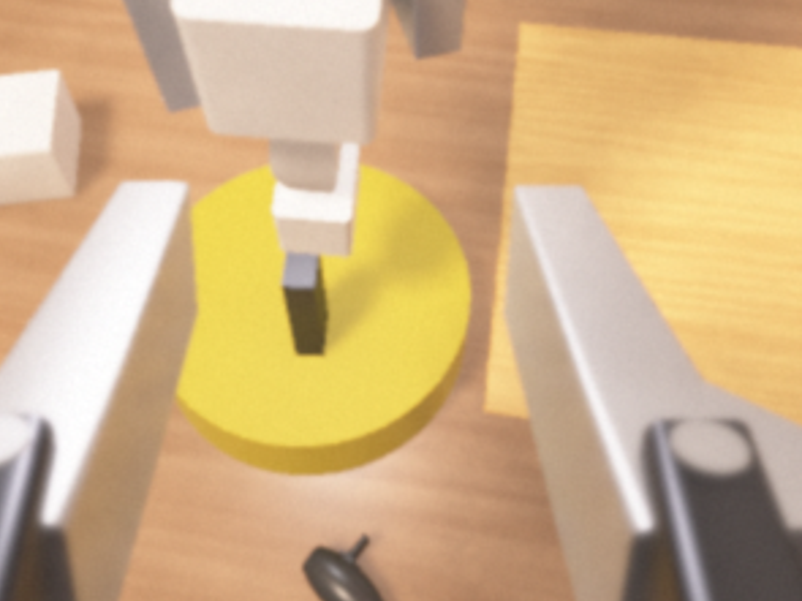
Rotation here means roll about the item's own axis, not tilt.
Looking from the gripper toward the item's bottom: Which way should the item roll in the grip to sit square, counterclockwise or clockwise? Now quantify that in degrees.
counterclockwise, 19°
